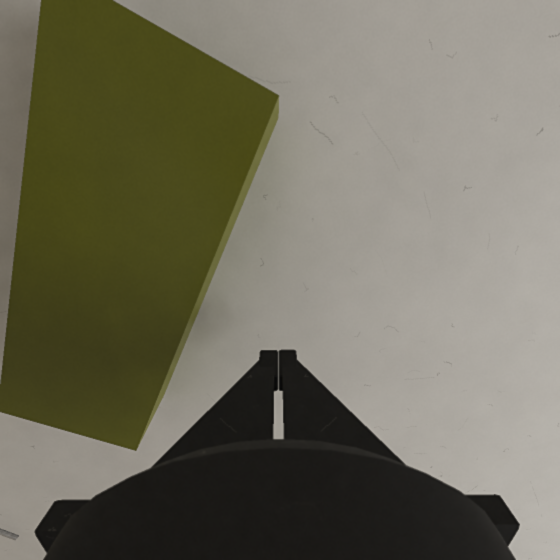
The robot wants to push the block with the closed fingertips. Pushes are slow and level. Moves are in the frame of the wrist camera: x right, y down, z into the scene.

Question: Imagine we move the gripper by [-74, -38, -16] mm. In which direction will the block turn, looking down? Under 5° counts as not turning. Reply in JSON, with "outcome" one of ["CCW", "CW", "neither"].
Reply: {"outcome": "neither"}
